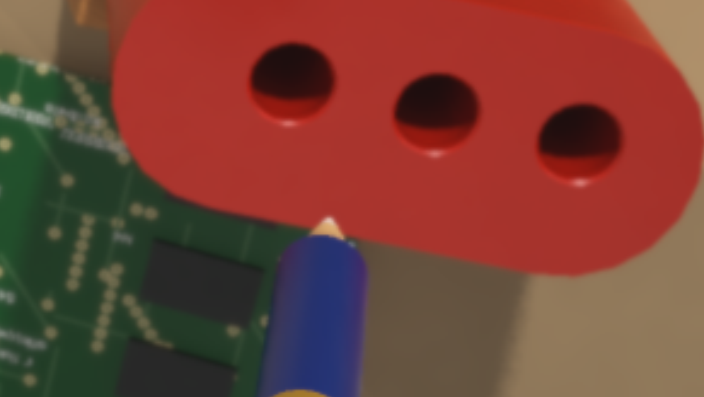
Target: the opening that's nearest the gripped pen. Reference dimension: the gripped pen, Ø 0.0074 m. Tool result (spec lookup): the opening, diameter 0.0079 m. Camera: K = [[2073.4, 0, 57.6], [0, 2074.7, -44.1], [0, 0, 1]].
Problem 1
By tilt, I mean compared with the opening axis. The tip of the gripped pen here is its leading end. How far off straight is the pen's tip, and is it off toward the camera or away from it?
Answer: 4°, away from the camera
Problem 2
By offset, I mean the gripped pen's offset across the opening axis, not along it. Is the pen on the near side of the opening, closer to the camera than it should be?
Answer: No
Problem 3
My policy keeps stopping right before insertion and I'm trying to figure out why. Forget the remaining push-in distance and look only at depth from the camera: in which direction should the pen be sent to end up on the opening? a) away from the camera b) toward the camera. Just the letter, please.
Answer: b
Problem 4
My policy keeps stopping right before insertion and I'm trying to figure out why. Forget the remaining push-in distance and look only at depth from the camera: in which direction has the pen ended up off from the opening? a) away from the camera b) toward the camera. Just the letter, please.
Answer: a
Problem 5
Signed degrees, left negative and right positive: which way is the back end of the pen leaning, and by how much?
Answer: -9°
